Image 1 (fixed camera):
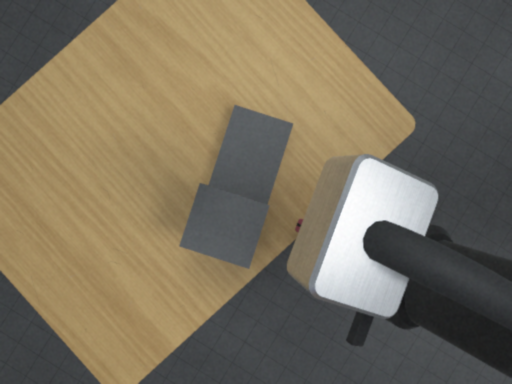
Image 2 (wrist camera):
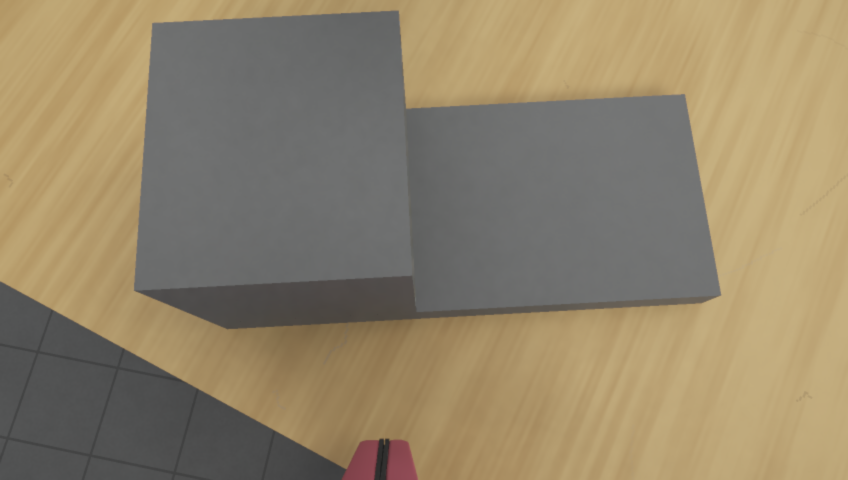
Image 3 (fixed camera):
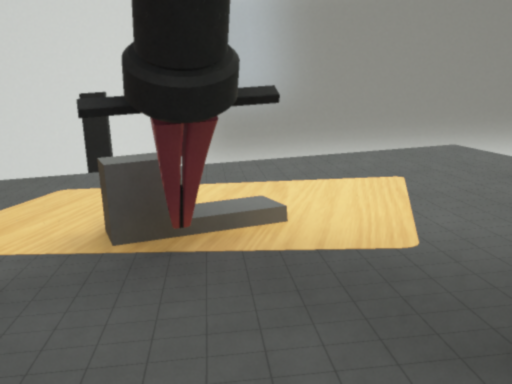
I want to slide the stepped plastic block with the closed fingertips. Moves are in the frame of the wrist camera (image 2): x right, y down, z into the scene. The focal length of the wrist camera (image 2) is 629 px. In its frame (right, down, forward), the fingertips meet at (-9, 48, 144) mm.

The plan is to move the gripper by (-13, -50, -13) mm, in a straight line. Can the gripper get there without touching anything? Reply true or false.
false
